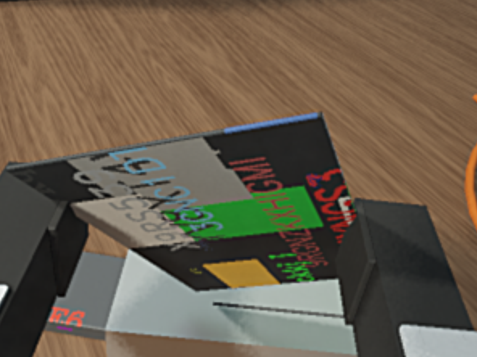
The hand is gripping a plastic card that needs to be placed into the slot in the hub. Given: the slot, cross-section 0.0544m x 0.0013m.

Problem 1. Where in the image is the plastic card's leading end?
(282, 282)
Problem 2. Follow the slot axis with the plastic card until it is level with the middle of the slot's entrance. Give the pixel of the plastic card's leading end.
(273, 318)
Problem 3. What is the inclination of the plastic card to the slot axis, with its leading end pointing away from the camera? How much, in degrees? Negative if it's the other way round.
30.0
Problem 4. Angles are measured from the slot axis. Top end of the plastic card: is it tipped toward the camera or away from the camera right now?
toward
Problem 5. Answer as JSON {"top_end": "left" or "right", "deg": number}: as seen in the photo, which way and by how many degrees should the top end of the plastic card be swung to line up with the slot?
{"top_end": "right", "deg": 15.7}
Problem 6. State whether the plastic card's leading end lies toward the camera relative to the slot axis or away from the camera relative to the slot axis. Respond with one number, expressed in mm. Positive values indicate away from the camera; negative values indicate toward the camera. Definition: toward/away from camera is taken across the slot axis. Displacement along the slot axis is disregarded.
-5.2
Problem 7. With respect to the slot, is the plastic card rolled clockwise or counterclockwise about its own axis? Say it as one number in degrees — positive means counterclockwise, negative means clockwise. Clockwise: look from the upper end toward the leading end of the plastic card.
0.0
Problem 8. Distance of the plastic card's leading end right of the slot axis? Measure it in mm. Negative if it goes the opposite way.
-6.9
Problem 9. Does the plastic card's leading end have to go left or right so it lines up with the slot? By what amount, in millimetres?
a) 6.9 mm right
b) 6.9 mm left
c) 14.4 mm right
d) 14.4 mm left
a
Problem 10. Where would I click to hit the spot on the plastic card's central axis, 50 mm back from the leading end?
(225, 223)
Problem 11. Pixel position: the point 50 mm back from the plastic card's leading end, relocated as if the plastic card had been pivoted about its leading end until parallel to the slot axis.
(313, 146)
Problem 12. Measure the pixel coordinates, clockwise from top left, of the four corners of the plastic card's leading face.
(200, 288), (371, 273), (371, 276), (200, 291)
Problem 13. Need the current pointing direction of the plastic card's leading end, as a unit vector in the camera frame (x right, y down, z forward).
[0.30, 0.51, 0.80]
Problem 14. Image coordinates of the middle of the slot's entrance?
(298, 312)
